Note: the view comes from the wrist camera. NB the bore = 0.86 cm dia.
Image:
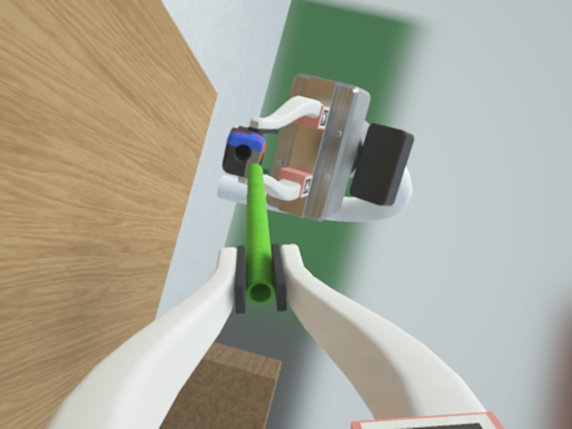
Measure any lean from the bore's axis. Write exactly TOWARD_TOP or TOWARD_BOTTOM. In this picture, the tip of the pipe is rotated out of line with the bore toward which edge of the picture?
TOWARD_TOP
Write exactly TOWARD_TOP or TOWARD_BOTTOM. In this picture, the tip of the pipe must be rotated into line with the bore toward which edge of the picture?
TOWARD_BOTTOM
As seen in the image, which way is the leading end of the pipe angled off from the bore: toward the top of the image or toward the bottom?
top
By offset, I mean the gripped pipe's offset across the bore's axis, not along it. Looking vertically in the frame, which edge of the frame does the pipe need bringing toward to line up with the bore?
The top edge
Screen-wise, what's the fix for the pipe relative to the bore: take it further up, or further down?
Take it further up on the screen.
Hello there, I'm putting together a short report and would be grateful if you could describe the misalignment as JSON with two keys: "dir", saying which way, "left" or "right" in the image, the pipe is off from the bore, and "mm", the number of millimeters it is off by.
{"dir": "right", "mm": 6}
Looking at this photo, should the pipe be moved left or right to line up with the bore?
It should be moved left.
